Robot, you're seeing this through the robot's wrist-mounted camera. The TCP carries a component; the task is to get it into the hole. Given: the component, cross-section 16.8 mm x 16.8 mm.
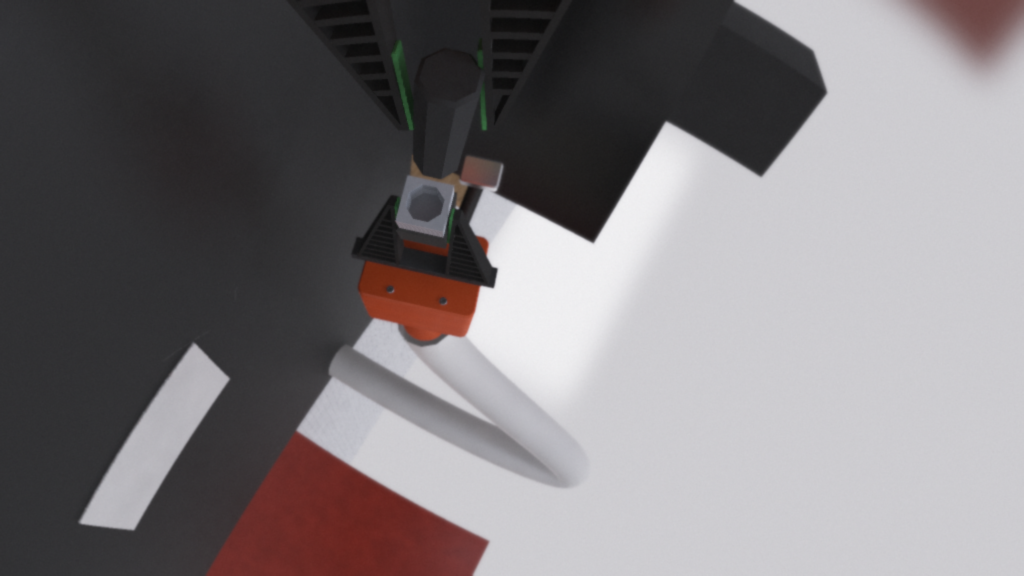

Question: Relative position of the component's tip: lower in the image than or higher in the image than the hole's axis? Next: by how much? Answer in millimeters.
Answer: higher, 4.9 mm
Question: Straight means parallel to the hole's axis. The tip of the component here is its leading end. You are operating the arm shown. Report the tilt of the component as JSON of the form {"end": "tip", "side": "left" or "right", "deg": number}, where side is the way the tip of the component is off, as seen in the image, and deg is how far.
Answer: {"end": "tip", "side": "left", "deg": 4.0}
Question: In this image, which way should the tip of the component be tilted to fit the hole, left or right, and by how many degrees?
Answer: Right, 4.0 degrees
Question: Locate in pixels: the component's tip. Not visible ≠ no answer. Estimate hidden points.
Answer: [437, 157]
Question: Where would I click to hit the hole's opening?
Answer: [424, 202]
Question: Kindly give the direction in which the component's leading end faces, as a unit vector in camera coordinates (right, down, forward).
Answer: [-0.20, 0.07, 0.98]
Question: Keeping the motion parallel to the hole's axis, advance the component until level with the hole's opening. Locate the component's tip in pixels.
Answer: [439, 193]
